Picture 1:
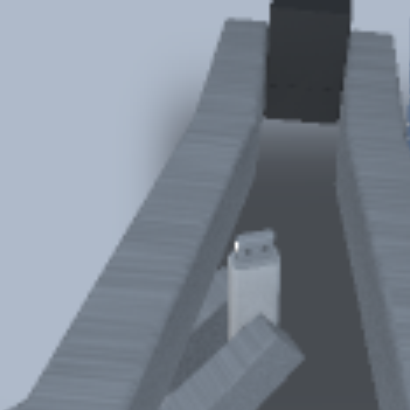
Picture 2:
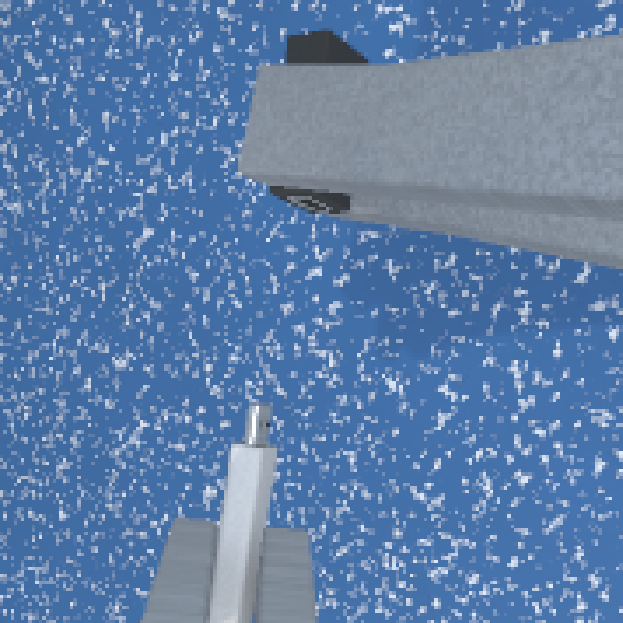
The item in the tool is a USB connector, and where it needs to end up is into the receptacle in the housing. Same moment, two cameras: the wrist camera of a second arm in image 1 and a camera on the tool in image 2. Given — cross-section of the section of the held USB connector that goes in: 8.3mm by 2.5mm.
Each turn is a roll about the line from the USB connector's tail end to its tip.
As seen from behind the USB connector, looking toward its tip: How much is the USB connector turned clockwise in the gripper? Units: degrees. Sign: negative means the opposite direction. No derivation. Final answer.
-17
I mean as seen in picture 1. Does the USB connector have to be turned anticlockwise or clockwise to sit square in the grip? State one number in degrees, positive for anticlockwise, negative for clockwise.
17
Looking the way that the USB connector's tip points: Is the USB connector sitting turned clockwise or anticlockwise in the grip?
anticlockwise
